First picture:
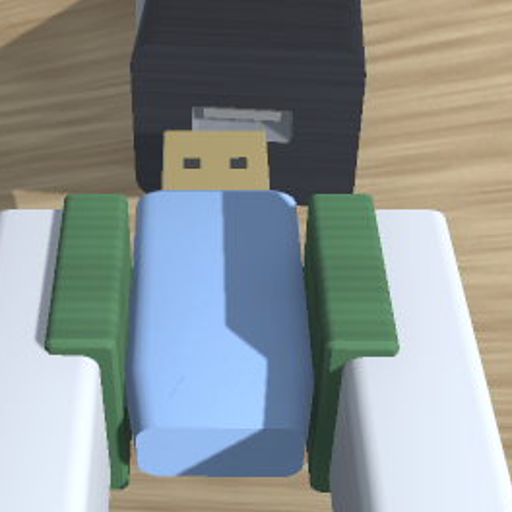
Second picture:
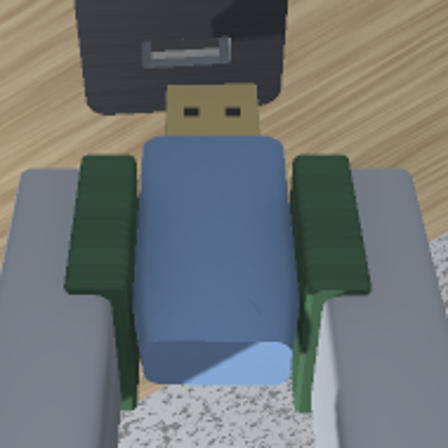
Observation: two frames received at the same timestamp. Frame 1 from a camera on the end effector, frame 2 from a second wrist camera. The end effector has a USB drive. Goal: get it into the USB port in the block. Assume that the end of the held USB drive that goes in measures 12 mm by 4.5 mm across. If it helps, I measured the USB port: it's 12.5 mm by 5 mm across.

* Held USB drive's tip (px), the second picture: (211, 95)
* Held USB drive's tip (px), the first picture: (214, 143)
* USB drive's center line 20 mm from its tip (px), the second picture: (213, 208)
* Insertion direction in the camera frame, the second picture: [-0.06, -0.67, 0.74]
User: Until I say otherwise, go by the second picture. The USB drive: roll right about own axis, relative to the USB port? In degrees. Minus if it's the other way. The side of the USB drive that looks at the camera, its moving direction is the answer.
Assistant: 0.0
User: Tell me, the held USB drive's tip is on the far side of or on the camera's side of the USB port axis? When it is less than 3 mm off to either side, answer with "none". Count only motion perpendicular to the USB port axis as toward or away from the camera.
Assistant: none
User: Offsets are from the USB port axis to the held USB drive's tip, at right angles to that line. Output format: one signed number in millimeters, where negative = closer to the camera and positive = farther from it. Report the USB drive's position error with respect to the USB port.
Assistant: 2.3
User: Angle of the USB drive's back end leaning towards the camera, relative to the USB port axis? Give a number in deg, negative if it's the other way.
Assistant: 4.0
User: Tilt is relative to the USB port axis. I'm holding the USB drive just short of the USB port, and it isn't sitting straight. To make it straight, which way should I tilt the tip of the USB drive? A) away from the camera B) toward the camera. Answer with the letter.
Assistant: B
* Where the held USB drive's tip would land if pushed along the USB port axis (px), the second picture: (207, 62)
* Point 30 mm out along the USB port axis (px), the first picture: (226, 304)
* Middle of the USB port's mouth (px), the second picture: (186, 52)
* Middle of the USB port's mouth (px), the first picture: (241, 124)
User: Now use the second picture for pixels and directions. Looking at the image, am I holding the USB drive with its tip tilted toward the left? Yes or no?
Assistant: No
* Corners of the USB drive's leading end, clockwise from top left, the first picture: (163, 129), (265, 129), (264, 157), (164, 157)
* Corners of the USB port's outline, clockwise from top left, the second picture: (140, 42), (231, 36), (230, 63), (142, 68)
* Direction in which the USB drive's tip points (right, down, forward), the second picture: [0.03, -0.62, 0.78]
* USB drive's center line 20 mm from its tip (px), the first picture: (216, 273)
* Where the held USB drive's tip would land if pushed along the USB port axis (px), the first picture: (218, 110)
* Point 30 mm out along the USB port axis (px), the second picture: (206, 228)
